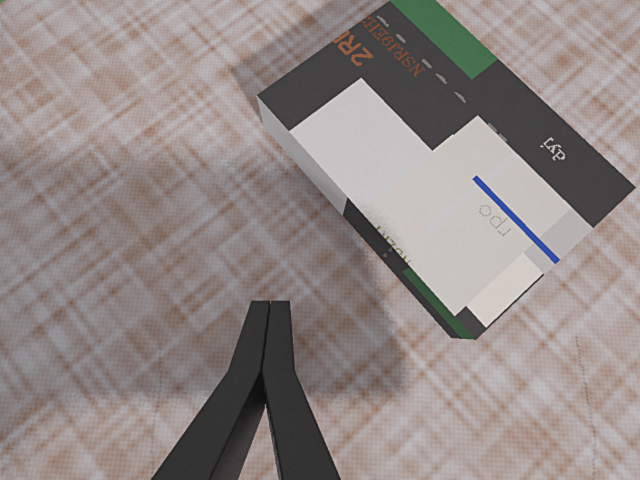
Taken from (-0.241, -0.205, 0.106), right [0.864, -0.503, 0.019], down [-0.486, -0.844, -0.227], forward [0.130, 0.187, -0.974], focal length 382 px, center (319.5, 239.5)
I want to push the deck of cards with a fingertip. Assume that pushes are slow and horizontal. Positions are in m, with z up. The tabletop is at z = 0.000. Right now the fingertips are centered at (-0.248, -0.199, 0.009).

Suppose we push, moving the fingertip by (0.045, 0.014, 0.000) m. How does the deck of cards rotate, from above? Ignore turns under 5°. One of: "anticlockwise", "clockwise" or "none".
none

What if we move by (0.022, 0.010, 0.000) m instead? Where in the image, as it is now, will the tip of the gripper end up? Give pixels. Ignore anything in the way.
(328, 242)

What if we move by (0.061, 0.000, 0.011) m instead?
(491, 188)
